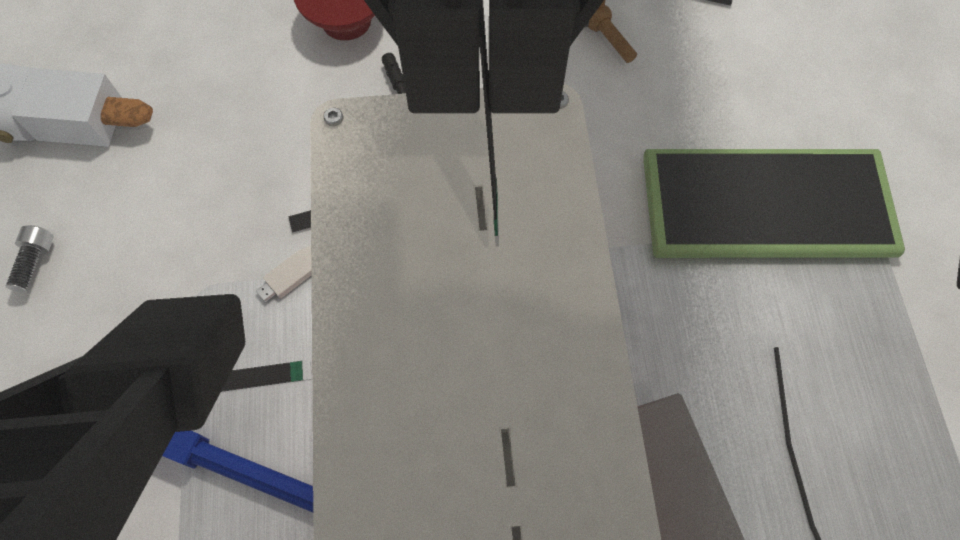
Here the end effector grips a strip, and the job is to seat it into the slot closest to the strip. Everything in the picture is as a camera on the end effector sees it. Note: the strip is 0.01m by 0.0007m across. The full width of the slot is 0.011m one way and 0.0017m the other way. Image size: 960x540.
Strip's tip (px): [497, 225]
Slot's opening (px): [480, 207]
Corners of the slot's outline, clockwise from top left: [474, 186], [482, 185], [487, 229], [479, 230]
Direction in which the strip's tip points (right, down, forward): [0.06, 0.47, 0.88]
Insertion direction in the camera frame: [-0.01, 0.39, 0.92]
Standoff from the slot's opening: 9.0 mm
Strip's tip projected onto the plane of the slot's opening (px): [496, 243]
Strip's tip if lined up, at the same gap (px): [481, 187]
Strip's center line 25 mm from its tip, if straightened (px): [501, 161]

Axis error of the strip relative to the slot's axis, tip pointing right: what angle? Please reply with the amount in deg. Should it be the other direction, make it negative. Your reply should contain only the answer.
4

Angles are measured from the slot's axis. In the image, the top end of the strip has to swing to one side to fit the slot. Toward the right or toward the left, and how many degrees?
Toward the right, 4°

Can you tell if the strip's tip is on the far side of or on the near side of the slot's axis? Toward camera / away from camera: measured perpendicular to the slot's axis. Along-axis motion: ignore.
Near side

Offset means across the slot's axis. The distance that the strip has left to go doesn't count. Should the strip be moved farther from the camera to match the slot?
Yes

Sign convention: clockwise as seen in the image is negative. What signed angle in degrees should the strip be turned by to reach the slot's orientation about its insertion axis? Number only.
6

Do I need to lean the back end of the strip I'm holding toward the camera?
Yes.

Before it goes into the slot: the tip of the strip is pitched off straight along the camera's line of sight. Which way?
Toward the lens
